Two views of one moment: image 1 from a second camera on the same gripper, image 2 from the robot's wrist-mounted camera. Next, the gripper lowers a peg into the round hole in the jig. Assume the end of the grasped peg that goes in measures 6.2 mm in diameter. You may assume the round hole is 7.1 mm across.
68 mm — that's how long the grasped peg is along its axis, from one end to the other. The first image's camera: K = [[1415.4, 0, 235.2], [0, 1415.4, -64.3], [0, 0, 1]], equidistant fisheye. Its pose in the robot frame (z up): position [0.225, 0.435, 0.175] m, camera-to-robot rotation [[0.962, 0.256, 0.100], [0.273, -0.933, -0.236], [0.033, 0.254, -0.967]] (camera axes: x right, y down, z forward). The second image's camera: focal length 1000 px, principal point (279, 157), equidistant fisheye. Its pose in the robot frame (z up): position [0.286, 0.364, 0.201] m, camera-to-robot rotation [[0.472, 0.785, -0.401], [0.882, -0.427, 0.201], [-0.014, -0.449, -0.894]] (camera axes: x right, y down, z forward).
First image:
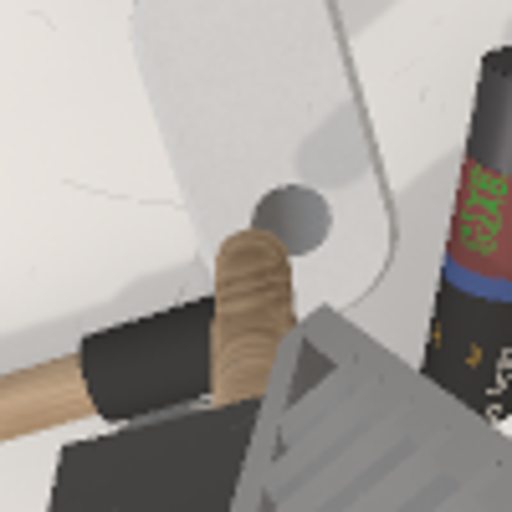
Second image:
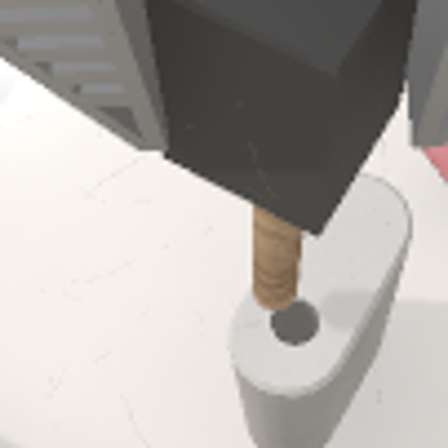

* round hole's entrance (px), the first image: (291, 221)
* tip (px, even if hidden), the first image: (252, 259)
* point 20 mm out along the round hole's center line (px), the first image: (310, 338)
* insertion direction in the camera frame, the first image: [-0.03, -0.25, 0.97]
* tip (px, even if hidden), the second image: (274, 292)
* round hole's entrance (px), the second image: (295, 321)
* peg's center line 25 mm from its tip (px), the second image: (279, 206)
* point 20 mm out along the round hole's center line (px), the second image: (295, 274)
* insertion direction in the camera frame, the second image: [0.01, 0.45, 0.89]
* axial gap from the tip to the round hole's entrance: 6 mm
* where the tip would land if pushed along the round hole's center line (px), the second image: (275, 306)
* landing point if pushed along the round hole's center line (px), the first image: (249, 226)
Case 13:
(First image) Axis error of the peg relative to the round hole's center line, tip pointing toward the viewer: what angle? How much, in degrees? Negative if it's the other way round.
-5
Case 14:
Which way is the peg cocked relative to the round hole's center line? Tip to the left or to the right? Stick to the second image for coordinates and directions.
left
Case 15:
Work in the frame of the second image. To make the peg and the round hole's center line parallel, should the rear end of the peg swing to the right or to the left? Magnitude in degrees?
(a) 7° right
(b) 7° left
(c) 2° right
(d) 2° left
d
